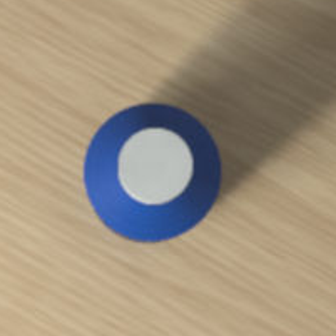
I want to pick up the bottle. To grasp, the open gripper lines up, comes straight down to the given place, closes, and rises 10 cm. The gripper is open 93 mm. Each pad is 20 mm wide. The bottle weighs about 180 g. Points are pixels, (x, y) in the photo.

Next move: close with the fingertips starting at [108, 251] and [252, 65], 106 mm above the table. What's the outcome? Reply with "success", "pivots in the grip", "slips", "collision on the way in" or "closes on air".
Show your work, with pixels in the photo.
Way in: clear.
The fingers overlap it by 21 mm from their tips.
Width at the pads: 29 mm
Once gripped, the pads press on it head-on.
Weight: about 180 g
Center of mass: [150, 176], 5 mm horizontally from the middle of where it's gripped
The pads can hold that.
Answer: success
